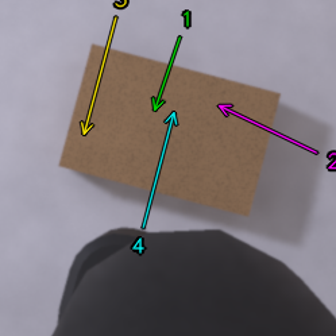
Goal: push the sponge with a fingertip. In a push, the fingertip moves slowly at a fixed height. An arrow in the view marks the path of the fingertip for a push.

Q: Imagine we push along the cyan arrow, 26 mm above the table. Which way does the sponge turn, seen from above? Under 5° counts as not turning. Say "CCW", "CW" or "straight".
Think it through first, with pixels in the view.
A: The push goes from [143, 227] to [173, 112].
In the view, it goes mostly up.
The center of mass is at [170, 131].
The push's line passes through the center of mass.
Pushing up, through the center of mass, slides it with almost no turn.
Answer: straight
